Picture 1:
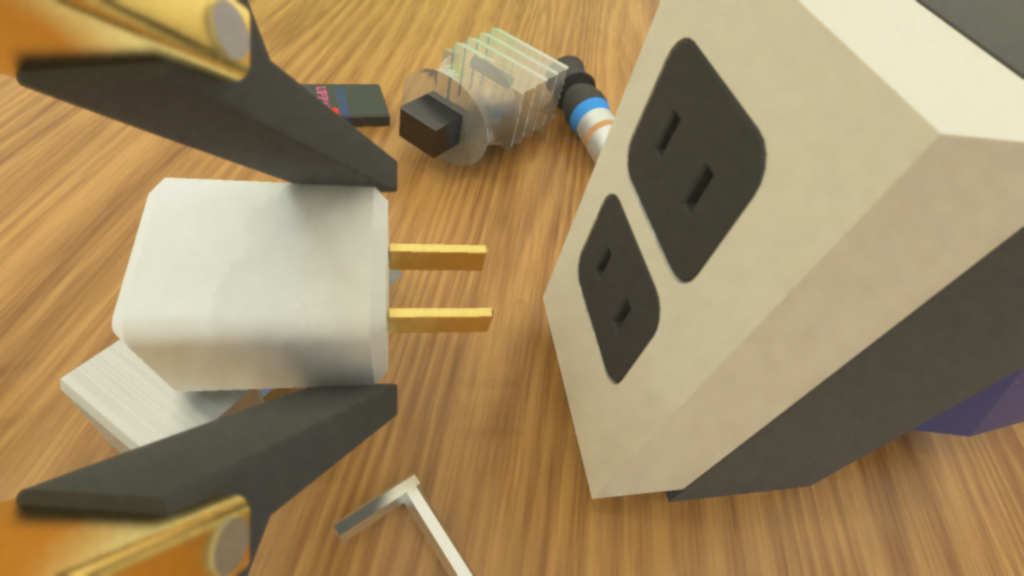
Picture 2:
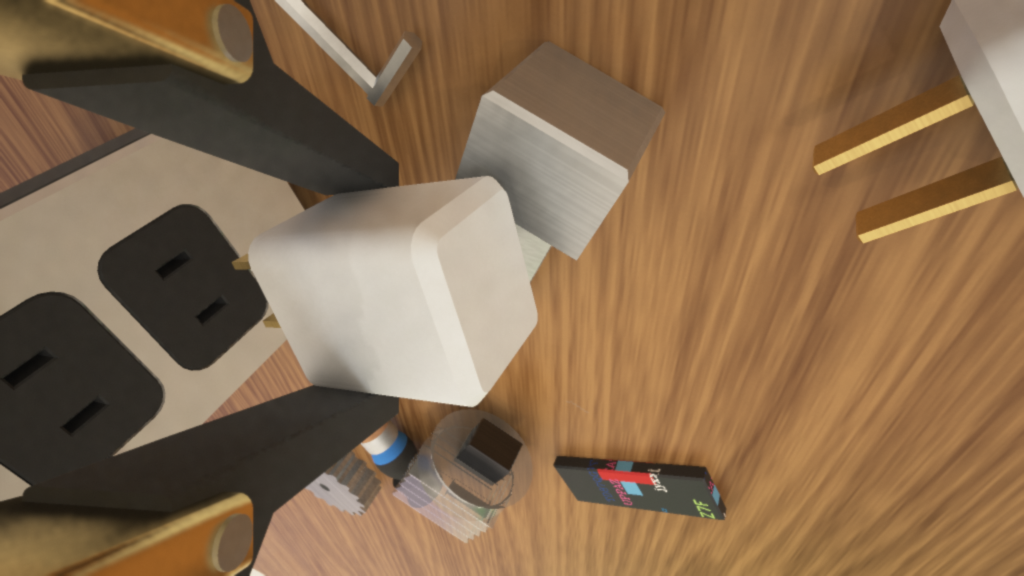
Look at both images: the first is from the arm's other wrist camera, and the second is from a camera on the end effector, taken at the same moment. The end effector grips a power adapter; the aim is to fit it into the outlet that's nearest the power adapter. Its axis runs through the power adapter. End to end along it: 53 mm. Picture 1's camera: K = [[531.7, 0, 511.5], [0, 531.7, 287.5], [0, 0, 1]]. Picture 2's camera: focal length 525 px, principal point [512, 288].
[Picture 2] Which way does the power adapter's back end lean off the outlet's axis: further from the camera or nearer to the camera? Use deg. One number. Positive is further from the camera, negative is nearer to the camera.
3
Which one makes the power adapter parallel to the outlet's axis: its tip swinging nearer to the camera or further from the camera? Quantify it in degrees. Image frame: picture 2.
further, 3°
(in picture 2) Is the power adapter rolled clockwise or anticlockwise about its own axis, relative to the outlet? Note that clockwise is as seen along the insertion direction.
clockwise
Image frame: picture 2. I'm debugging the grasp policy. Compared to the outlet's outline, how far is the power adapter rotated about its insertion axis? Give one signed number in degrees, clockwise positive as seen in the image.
9°
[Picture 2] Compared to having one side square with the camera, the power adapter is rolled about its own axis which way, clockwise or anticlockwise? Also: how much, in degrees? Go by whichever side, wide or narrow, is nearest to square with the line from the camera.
anticlockwise, 30°
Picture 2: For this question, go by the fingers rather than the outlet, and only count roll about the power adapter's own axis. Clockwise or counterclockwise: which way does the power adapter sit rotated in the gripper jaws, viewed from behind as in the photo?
Counterclockwise
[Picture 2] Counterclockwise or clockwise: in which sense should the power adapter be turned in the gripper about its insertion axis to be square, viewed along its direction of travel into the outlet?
Clockwise
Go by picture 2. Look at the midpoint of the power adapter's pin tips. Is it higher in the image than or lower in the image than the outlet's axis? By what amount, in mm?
higher, 0.1 mm
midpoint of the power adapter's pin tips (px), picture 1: [488, 288]
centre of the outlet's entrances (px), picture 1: [611, 288]
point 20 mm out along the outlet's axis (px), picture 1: [510, 288]
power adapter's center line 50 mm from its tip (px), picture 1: [178, 287]
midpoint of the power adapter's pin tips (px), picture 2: [261, 287]
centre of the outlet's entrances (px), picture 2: [194, 287]
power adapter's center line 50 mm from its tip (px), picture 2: [479, 288]
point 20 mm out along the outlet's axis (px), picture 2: [248, 287]
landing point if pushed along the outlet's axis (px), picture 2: [194, 287]
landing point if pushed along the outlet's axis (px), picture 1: [611, 288]
